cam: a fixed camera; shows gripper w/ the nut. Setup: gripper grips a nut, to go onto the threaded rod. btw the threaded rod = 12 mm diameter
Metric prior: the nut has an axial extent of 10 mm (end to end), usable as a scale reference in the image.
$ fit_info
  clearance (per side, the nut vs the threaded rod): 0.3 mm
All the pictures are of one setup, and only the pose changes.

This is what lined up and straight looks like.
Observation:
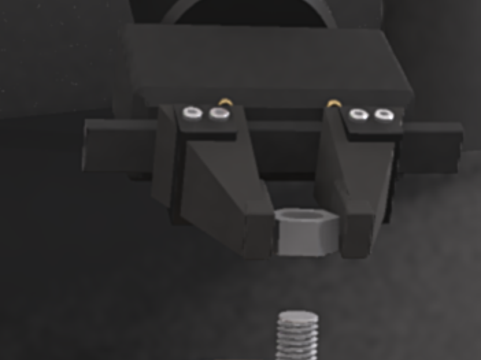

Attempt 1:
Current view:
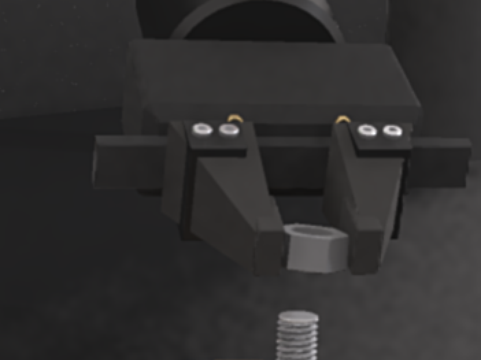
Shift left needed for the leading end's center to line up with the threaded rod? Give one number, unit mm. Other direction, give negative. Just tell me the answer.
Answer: +2.5
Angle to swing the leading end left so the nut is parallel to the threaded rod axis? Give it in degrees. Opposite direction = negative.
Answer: -4
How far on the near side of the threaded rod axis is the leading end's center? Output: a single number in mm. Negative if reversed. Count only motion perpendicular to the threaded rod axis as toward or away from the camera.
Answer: -2.0
